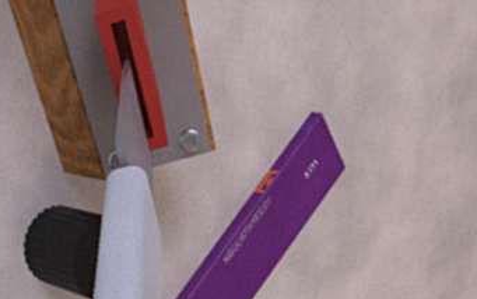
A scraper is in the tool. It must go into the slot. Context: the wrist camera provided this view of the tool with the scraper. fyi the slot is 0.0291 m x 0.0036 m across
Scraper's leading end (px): (139, 112)
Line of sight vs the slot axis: 15.5°
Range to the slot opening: 21.5 cm
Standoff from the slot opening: 2.3 mm
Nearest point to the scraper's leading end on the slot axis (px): (133, 85)
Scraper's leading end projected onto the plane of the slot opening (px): (138, 109)
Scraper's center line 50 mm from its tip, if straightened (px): (146, 190)
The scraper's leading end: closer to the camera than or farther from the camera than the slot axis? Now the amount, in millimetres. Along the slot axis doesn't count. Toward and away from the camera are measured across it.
Farther, 6.6 mm
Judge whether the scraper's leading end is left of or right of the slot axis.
Right
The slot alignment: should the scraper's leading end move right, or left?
Left
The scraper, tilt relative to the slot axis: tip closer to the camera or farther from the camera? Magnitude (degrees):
Closer, 4.0°
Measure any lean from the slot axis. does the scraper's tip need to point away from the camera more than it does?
yes
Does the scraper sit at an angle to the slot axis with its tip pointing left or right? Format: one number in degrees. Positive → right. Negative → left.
+3.1
